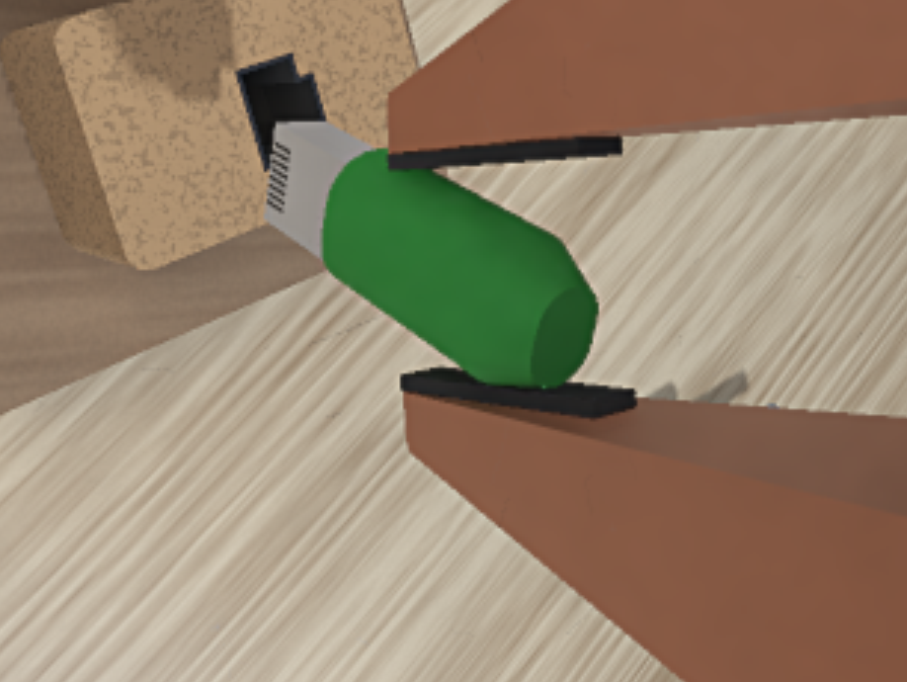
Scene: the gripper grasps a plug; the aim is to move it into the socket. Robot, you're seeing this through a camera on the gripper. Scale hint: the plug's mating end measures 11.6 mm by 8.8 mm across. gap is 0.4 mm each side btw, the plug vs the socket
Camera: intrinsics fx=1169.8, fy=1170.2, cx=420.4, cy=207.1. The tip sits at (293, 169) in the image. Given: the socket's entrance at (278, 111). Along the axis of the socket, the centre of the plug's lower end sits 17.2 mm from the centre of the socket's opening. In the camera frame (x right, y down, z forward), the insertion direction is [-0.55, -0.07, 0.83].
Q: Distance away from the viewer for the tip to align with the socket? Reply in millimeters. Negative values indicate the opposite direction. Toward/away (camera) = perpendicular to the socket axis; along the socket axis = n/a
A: 6
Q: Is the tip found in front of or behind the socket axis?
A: In front
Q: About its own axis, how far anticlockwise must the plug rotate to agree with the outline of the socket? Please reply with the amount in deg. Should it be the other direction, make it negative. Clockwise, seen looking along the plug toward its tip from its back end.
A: 17
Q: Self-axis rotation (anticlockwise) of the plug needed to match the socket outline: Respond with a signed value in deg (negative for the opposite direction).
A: 17
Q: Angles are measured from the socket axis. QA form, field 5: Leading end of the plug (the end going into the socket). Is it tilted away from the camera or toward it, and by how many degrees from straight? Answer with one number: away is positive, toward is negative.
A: -6°
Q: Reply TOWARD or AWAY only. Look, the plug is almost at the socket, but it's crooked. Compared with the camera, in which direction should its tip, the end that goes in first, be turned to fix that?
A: AWAY
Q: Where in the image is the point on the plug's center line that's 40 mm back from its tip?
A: (522, 311)
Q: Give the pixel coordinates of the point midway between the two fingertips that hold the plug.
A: (413, 270)
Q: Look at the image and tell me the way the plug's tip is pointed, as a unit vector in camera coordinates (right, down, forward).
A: [-0.60, -0.35, 0.72]
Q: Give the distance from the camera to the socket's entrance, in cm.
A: 15.5 cm
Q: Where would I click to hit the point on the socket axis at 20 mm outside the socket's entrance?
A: (355, 111)
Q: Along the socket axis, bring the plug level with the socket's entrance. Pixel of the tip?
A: (230, 163)
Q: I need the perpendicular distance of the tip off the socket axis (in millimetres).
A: 10 mm
